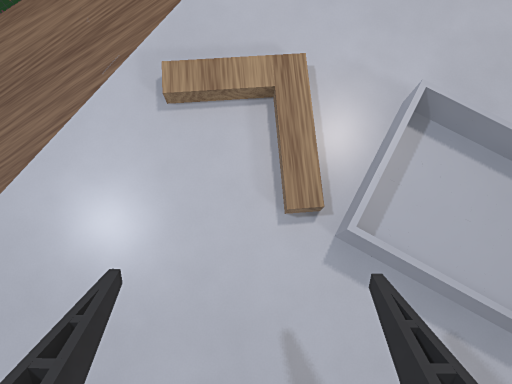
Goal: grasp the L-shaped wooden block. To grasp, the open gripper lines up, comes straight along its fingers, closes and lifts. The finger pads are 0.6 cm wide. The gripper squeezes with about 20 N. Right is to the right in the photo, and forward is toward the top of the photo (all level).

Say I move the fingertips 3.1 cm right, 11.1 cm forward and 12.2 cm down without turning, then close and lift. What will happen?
It's held firmly, and lifts cleanly.

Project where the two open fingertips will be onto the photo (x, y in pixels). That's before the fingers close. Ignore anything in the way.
[234, 115] and [349, 118]

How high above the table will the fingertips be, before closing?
0.7 cm
